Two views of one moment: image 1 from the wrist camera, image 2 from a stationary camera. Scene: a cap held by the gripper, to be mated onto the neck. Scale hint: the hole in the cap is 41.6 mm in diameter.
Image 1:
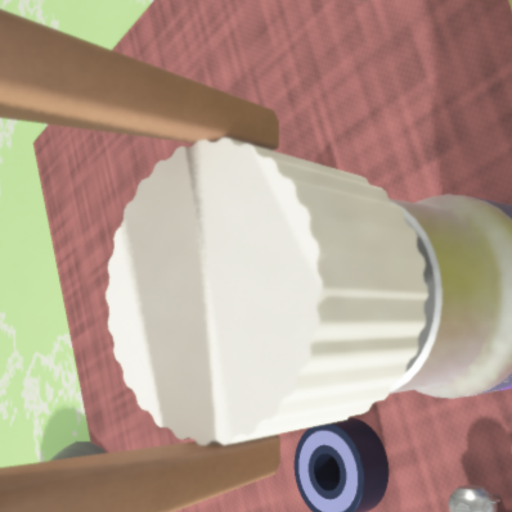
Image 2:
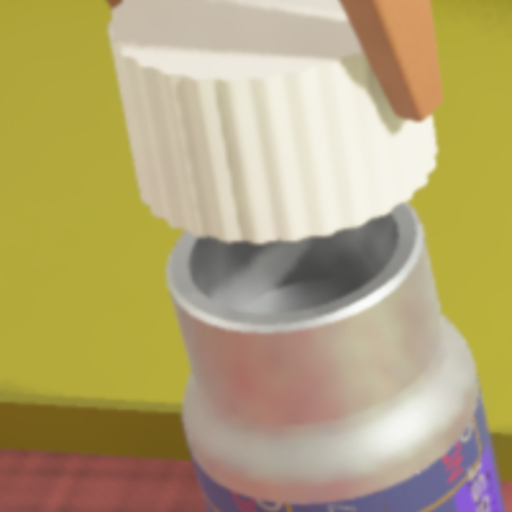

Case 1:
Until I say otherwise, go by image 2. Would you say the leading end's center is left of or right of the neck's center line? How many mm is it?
2 mm right

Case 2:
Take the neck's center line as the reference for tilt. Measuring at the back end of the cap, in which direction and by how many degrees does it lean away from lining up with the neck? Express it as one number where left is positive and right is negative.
-3.7°

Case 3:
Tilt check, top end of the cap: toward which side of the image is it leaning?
Right

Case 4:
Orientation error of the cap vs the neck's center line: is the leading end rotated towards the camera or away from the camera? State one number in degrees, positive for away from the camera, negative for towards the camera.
-5.4

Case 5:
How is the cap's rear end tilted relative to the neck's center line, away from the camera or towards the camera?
away

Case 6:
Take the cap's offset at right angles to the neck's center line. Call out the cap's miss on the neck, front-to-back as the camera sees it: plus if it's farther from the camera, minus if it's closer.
+2 mm

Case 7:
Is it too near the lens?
No
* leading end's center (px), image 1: (320, 295)
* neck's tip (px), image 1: (358, 296)
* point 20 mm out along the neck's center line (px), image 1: (279, 296)
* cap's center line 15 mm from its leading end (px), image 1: (260, 293)
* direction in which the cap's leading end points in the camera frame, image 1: [0.51, 0.02, 0.86]
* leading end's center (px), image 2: (288, 167)
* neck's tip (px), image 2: (293, 248)
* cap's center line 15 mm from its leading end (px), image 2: (274, 80)
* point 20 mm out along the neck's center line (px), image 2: (267, 142)
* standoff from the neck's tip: 13 mm
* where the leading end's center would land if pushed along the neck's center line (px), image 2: (305, 237)
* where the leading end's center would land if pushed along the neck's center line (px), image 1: (369, 295)
